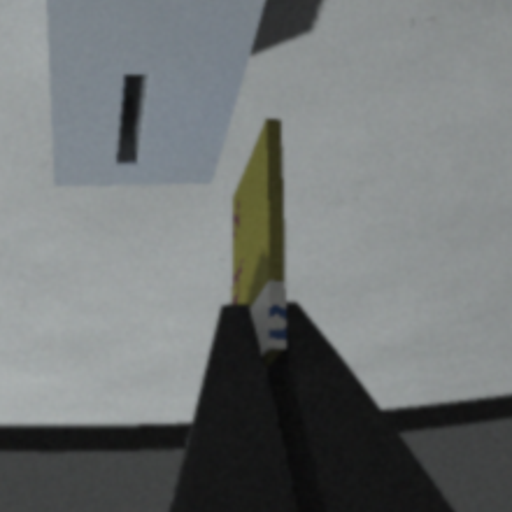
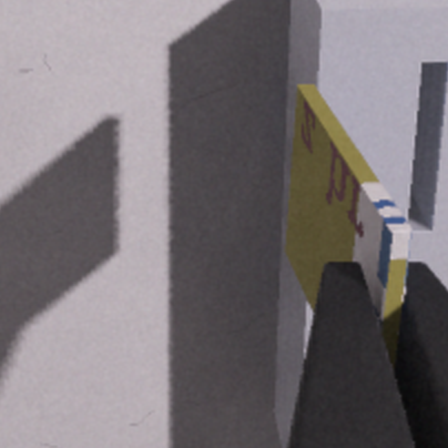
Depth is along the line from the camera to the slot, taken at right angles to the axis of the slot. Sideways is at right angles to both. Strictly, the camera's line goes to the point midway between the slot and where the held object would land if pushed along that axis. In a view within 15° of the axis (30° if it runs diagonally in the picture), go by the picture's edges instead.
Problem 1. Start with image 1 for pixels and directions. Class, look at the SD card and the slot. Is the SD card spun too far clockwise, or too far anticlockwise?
clockwise
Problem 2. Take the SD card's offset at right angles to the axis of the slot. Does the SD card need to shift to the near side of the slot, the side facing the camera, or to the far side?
near
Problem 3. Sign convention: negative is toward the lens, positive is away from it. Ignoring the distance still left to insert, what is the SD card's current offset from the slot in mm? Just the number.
4.1
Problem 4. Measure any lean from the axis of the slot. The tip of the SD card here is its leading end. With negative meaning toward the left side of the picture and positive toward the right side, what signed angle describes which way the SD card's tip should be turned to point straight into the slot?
-6.0°
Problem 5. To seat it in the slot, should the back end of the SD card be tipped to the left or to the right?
right
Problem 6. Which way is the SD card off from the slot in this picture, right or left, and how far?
Right, 17.5 mm
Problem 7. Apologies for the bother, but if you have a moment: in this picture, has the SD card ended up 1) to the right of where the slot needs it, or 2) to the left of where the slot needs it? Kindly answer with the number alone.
1
